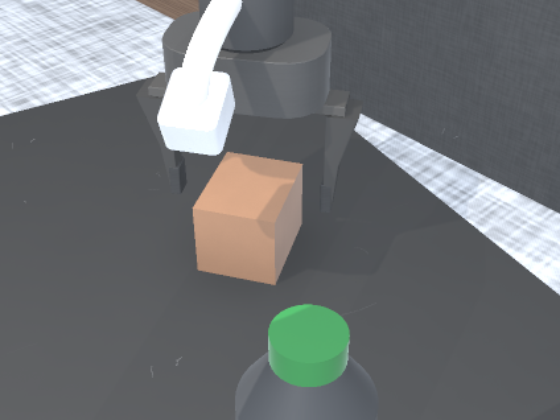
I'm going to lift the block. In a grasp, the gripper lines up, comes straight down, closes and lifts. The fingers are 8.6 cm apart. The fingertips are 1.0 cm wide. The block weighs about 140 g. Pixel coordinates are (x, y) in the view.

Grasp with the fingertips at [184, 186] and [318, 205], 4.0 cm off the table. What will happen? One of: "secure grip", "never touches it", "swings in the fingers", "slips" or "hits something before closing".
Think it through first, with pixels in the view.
Way in: clear.
The fingers overlap it by 0.8 cm from their tips.
Width at the pads: 5.0 cm
Once gripped, the pads press on it head-on.
Weight: about 140 g
Center of mass: [250, 216], 0.1 cm horizontally from the middle of where it's gripped
The pads can hold that.
Answer: secure grip
